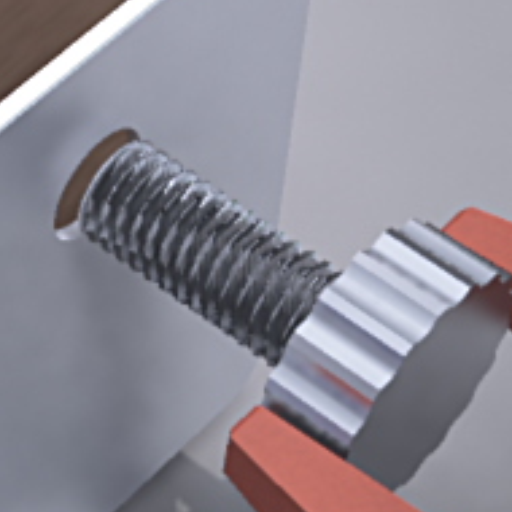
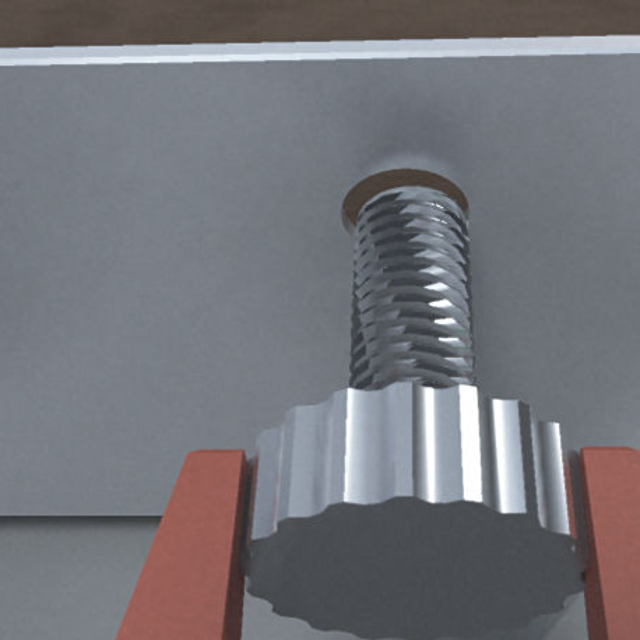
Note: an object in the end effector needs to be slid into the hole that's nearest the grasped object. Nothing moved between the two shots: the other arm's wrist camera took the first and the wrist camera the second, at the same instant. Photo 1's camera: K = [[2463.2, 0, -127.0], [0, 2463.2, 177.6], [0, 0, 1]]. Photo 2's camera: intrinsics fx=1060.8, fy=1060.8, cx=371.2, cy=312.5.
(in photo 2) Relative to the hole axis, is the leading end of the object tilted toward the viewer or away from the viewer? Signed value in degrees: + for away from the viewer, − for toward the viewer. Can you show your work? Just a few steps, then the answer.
Leading end at [411, 222]
30 mm back along its center line: [412, 477]
If it were straight, that would be at [414, 477]
The difference has a component of 0.0 px away from the viewer
At about 5.55 px/mm, that's 0.0 / 5.55 = 0.0 mm
Its rear end leans asin(0.0 / 30) = 0° that way
Answer: 0
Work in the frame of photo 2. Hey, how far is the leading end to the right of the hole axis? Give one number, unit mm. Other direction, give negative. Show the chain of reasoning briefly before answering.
Leading end at [411, 222], hole at [405, 214]
Gap along the axis ≈ 1.4 mm
Pushed straight in, it lands at [411, 212]
Its miss has a component of 6.4 px to the right
Scale that way ≈ 9.47 px/mm
Offset = 6.4 / 9.47 = 0.7 mm
Answer: +0.7
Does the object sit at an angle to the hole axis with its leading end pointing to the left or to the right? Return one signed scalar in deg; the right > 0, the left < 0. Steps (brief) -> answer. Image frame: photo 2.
Leading end at [411, 222]
30 mm back along its center line: [412, 477]
If it were straight, that would be at [414, 477]
The difference has a component of 2.0 px to the left
At about 11.44 px/mm, that's 2.0 / 11.44 = 0.2 mm
Its rear end leans asin(0.2 / 30) = 0° that way
Answer: 0
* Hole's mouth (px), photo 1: [97, 184]
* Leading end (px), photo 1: [112, 186]
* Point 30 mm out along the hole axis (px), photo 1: [331, 343]
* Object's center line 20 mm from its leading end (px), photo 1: [265, 291]
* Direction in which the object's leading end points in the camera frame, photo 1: [-0.71, -0.52, 0.48]
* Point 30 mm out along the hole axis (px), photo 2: [407, 464]
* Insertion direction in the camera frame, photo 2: [0.01, -0.79, 0.61]
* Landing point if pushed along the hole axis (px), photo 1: [102, 179]
